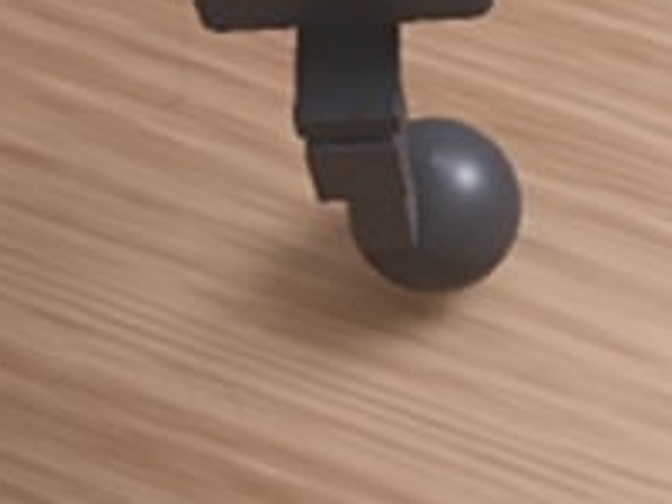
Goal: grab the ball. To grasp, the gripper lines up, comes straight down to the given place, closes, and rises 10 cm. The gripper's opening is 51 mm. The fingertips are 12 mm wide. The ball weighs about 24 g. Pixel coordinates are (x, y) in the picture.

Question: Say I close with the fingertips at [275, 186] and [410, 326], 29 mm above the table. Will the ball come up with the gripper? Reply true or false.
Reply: false
